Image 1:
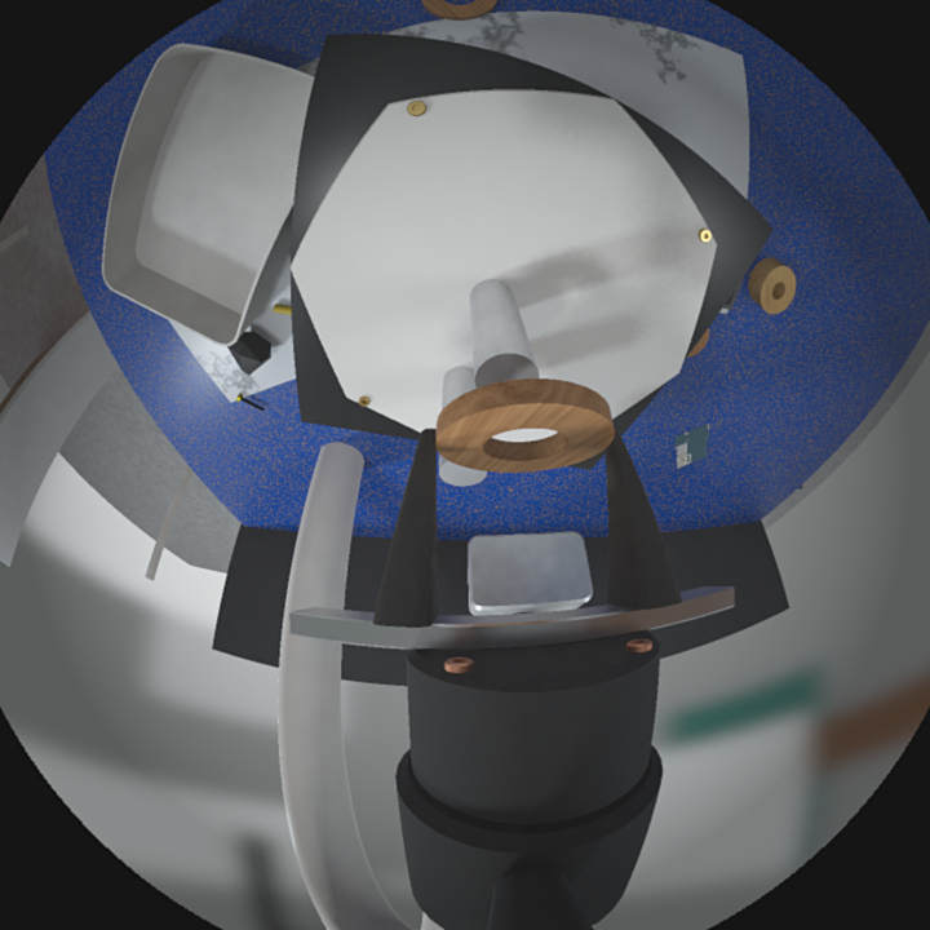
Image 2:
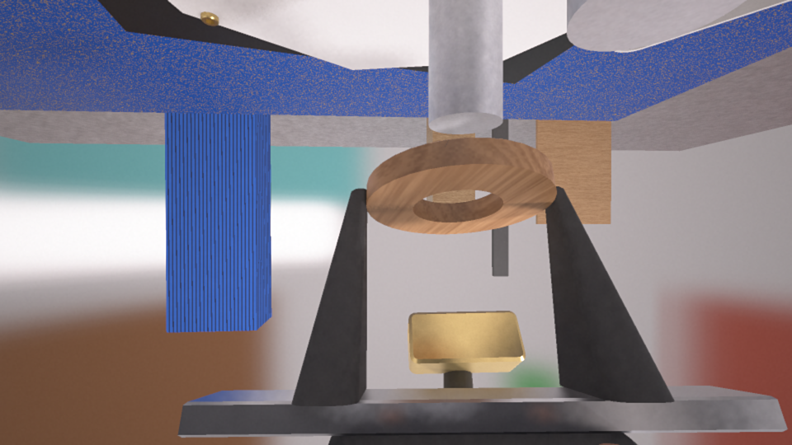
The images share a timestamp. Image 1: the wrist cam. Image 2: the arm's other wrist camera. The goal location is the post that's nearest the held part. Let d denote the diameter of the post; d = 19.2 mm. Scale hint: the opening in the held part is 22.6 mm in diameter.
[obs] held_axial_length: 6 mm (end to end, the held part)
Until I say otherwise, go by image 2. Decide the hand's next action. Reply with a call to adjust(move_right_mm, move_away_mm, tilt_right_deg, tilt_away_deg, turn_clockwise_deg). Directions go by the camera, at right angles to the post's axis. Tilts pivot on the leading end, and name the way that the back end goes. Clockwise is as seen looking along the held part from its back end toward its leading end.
adjust(2.4, 2.5, -4, 18, 0)

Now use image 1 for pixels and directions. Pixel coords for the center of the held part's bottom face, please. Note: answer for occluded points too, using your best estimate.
[524, 425]

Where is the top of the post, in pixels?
[507, 380]

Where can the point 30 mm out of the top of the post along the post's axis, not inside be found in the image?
[520, 460]

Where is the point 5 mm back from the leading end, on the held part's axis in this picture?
[525, 443]

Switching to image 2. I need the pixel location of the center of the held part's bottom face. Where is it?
[455, 186]

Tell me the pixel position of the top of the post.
[465, 124]

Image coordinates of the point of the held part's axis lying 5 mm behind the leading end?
[456, 204]

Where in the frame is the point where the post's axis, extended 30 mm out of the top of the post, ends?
[465, 237]

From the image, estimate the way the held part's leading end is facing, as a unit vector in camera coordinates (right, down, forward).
[-0.01, -0.95, 0.31]

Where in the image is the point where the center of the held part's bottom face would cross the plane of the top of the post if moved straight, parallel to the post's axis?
[455, 122]

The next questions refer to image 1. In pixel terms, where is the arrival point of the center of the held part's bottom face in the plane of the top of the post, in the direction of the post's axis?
[516, 385]
